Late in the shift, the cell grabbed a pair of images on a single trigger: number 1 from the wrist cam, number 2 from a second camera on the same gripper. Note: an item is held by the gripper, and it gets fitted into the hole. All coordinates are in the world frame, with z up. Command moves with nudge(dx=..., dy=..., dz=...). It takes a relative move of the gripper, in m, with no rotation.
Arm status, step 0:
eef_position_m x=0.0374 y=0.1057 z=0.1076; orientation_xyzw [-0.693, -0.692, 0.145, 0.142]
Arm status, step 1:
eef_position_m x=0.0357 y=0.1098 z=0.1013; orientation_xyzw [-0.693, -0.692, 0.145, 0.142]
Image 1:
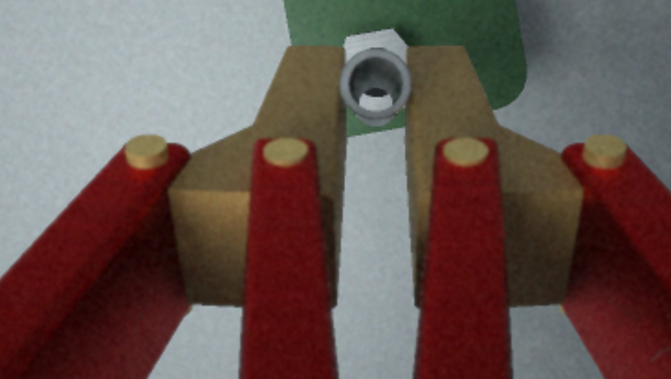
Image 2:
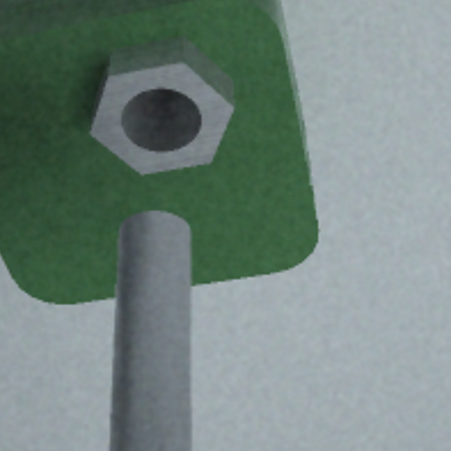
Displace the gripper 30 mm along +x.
nudge(dx=0.0300, dy=0.0000, dz=0.0000)
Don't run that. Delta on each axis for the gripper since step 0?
x=-0.0017 y=0.0041 z=-0.0063
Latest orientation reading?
[-0.693, -0.692, 0.145, 0.142]
